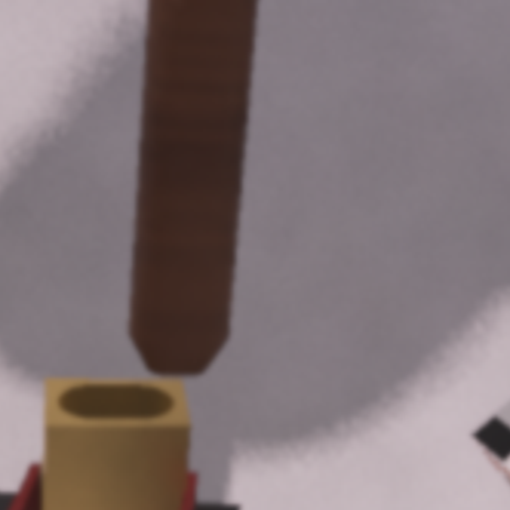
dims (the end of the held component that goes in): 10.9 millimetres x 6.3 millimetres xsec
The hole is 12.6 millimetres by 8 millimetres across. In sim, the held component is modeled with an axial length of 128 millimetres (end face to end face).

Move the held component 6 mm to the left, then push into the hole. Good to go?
Yes. It's already straight, so go ahead.

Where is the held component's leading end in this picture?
(176, 368)

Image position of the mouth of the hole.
(116, 401)

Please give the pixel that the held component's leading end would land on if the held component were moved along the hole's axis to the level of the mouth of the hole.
(173, 405)

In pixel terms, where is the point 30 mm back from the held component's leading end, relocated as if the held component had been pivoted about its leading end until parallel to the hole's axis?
(194, 98)
